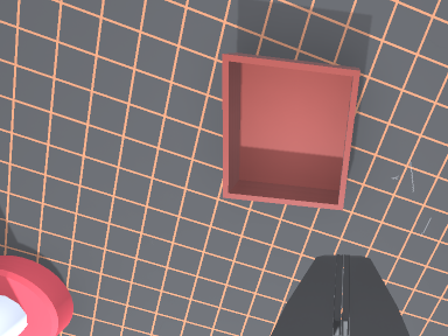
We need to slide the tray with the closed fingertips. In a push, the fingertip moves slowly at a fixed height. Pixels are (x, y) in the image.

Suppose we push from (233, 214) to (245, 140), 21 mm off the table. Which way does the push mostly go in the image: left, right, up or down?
up

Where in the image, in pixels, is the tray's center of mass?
(291, 131)

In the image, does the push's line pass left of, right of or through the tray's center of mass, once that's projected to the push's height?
Left of it

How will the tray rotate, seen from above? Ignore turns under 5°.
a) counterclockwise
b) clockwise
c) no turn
b
